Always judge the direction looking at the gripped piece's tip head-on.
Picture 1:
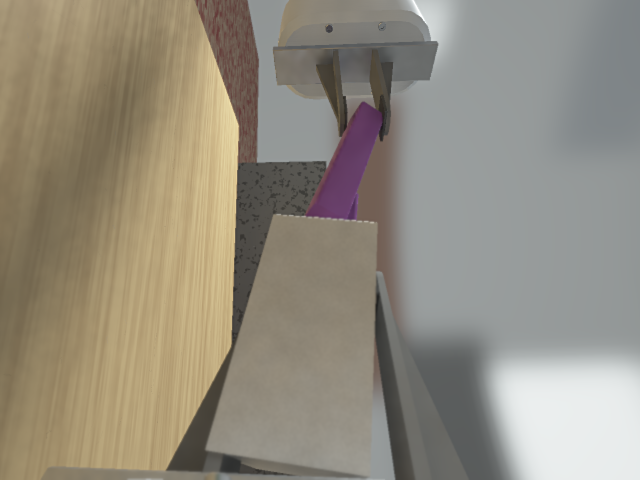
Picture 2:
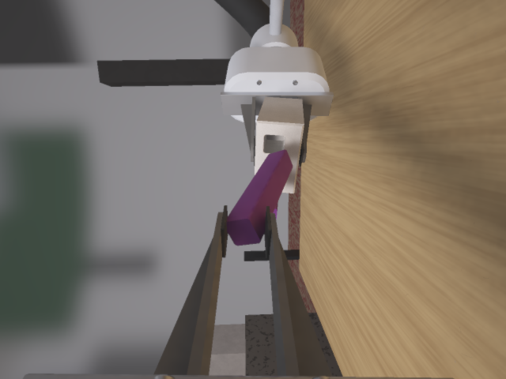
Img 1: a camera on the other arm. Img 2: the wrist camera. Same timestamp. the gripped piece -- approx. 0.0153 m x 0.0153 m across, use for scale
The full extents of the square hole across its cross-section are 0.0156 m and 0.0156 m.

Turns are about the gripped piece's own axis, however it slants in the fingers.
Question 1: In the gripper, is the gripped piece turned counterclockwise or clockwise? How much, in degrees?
27° clockwise

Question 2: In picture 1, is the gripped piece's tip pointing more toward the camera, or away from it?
toward
